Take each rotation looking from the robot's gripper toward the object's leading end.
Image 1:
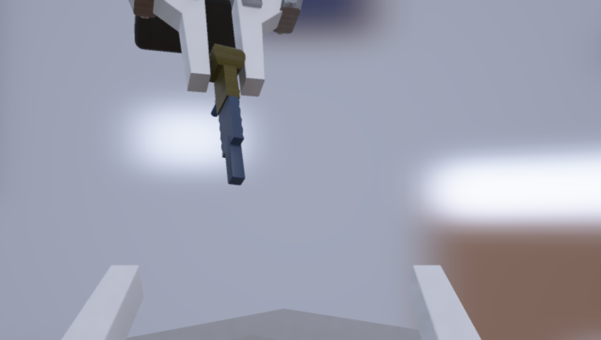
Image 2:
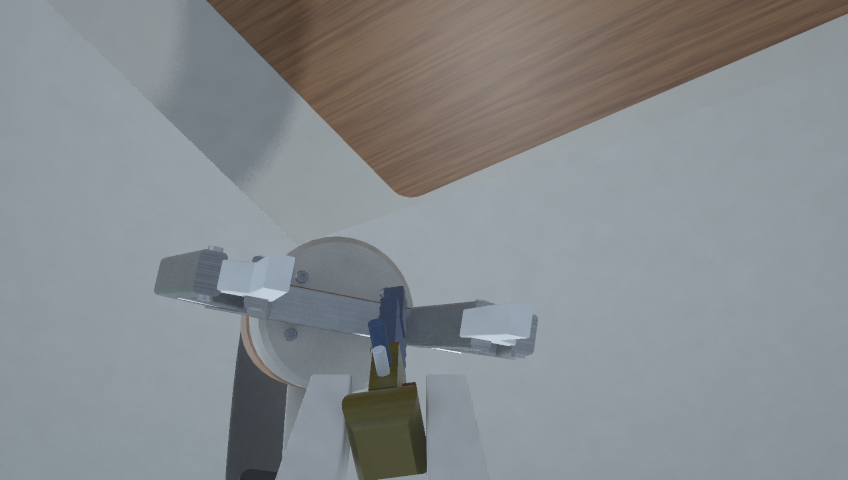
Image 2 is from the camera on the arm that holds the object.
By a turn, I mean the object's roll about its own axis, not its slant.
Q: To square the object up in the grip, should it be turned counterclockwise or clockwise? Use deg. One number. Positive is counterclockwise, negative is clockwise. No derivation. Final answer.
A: -9.0

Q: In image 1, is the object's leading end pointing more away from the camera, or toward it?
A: toward
